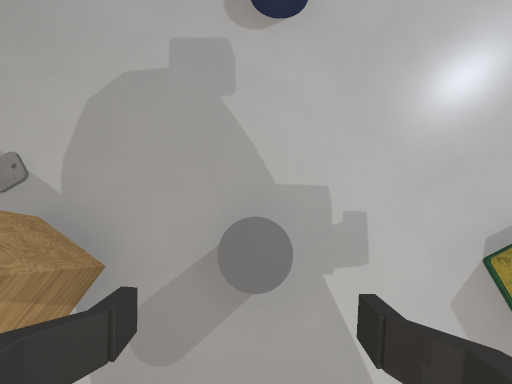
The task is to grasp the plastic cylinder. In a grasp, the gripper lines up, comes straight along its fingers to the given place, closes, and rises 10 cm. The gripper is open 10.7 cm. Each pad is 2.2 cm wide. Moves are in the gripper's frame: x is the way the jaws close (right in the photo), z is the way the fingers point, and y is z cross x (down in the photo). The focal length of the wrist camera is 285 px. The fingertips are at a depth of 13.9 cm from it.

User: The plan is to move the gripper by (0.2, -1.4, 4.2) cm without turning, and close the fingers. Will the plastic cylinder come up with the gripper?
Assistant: Yes.

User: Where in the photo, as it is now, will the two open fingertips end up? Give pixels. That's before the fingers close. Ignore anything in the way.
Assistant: (167, 257) and (337, 262)

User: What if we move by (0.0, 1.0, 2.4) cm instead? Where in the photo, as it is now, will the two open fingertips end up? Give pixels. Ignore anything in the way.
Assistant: (154, 306) and (340, 311)

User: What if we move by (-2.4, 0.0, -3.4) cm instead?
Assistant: (34, 350) and (326, 358)

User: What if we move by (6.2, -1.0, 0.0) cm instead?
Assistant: (266, 293) and (484, 299)

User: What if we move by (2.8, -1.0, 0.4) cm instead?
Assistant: (197, 288) and (410, 294)
